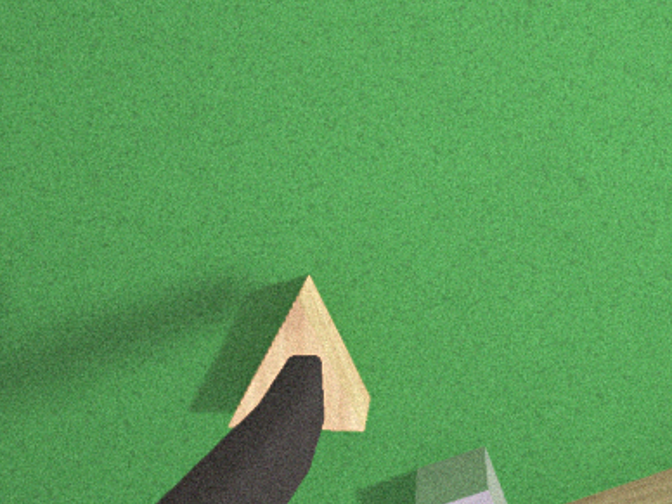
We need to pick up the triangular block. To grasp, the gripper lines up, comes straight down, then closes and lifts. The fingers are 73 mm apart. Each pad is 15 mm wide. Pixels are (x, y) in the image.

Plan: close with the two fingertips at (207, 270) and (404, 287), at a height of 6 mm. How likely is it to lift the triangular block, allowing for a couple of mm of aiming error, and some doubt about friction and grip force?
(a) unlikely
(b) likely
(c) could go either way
c
